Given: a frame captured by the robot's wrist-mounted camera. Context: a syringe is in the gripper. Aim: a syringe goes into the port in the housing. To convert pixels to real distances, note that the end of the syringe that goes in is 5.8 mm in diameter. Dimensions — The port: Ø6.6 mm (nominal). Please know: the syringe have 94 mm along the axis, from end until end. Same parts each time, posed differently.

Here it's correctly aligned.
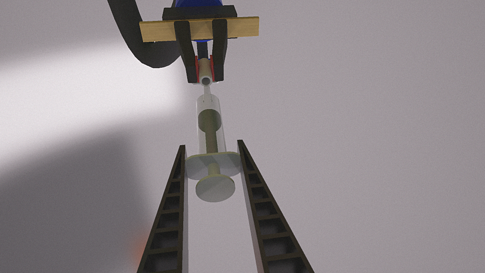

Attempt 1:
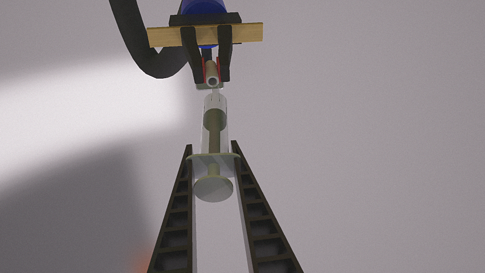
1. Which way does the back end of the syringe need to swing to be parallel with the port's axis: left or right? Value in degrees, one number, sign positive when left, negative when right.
-5
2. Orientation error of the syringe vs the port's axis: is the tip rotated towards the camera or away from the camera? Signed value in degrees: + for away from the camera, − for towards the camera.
-3
